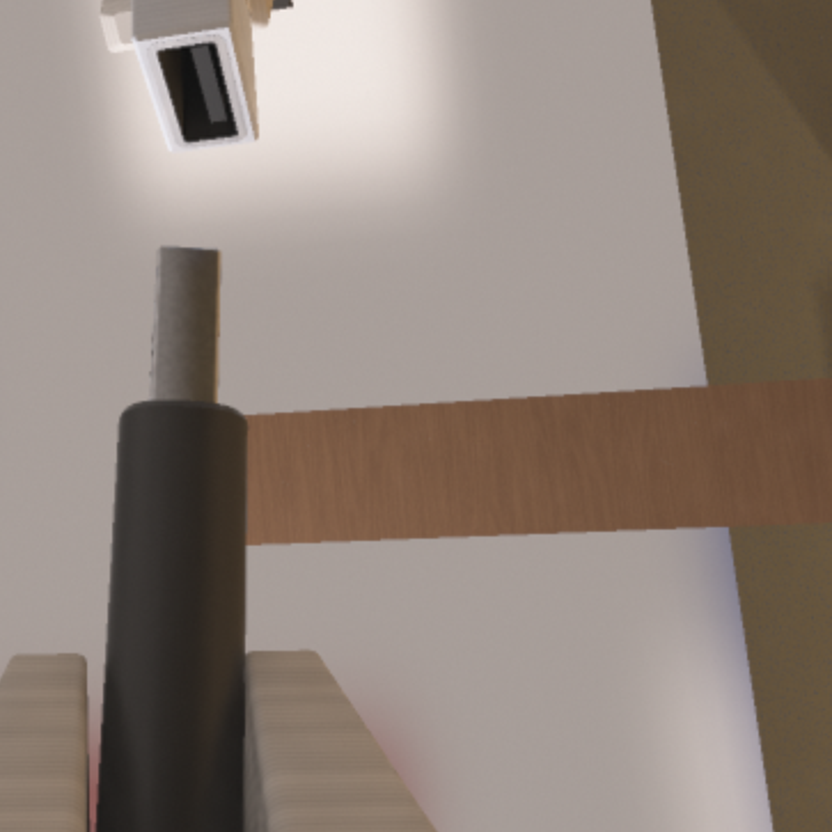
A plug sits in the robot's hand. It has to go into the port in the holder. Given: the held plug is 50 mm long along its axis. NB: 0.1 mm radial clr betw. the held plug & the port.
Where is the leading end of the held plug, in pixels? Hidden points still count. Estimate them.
(185, 279)
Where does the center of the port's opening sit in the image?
(199, 94)
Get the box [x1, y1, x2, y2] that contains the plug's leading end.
[153, 244, 221, 310]
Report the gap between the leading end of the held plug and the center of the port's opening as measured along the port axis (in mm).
17.4 mm
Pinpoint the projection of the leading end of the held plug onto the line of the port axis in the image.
(205, 275)
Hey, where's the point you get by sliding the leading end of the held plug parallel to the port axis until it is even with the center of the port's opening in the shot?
(180, 99)
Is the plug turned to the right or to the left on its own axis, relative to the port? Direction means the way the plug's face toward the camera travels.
right
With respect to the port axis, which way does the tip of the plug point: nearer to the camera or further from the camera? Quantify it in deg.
nearer, 8 deg
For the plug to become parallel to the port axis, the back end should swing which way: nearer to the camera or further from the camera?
nearer
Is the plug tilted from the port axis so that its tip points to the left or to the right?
right
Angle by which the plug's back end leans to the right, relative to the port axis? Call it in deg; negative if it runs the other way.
-3
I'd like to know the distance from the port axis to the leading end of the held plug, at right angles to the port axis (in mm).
1.6 mm
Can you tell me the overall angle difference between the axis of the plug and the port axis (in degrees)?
9 deg
